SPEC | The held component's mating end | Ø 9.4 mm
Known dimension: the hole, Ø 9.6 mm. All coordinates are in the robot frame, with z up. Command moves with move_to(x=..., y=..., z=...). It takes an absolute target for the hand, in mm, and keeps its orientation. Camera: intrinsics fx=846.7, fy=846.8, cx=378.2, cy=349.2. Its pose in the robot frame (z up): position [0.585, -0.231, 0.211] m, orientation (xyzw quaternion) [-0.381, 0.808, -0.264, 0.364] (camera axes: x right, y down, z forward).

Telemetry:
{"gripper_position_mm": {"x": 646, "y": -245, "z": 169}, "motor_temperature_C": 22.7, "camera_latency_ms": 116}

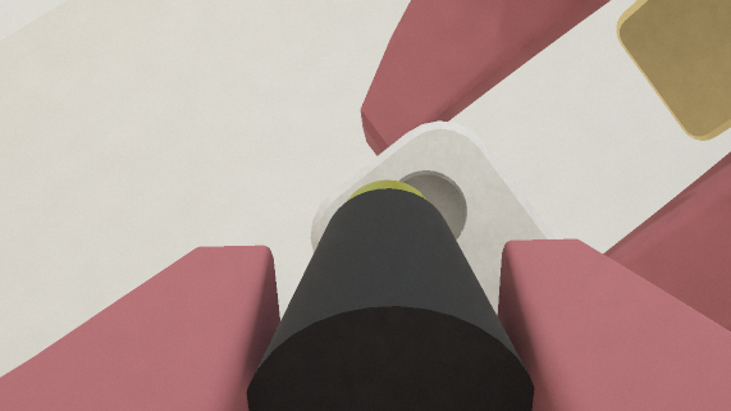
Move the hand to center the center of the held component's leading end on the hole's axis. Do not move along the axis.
move_to(x=645, y=-249, z=169)
